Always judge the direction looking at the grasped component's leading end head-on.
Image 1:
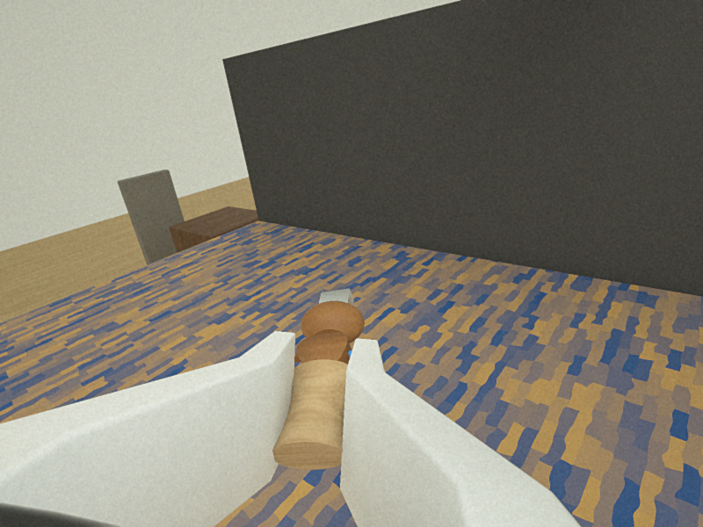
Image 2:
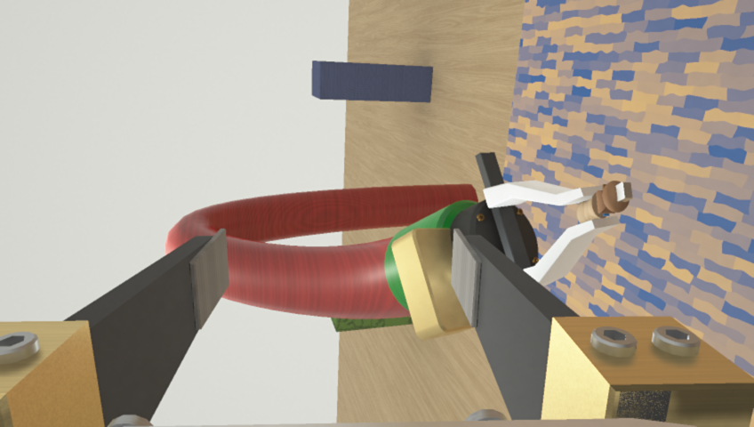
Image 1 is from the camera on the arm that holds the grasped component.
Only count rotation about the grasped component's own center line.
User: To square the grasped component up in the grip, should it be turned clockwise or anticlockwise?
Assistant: Anticlockwise
